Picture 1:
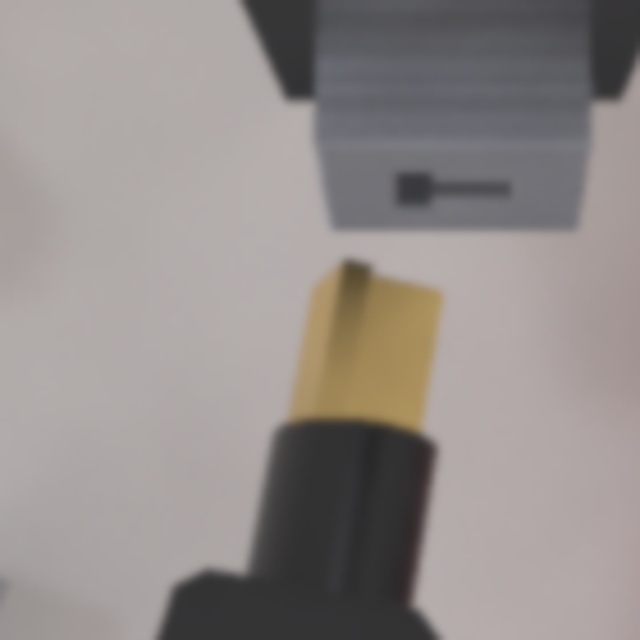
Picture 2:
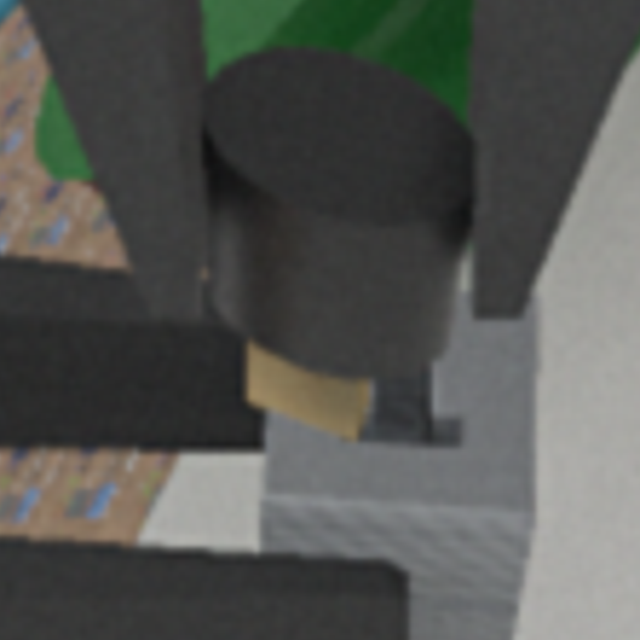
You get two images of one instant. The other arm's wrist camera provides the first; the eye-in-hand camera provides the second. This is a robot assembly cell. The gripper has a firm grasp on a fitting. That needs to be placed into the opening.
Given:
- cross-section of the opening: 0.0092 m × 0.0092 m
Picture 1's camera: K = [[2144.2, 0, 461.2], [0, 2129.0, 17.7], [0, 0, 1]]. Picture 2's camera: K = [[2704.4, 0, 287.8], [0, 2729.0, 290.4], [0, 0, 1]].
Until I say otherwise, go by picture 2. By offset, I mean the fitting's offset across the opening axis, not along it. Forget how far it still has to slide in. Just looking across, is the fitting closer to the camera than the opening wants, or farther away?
closer
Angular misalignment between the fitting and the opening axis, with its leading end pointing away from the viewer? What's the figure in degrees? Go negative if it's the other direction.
+9
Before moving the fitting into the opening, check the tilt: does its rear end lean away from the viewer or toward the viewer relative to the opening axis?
Toward
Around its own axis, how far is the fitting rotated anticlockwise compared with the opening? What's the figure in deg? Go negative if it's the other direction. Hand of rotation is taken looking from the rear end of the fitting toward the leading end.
-19
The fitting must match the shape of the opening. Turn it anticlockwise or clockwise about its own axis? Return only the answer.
Anticlockwise
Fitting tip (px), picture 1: [382, 283]
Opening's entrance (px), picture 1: [453, 192]
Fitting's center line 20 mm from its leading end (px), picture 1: [335, 549]
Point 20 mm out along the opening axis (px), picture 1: [452, 441]
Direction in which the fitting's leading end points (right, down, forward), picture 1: [0.15, -0.90, 0.40]
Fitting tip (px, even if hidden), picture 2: [322, 374]
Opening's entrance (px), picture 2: [403, 392]
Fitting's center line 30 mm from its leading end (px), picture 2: [337, 171]
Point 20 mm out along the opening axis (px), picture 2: [420, 236]
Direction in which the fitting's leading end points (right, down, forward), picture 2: [-0.02, 0.46, 0.89]
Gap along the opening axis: 9 mm
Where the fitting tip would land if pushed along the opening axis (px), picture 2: [318, 444]
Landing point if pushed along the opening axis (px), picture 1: [384, 165]
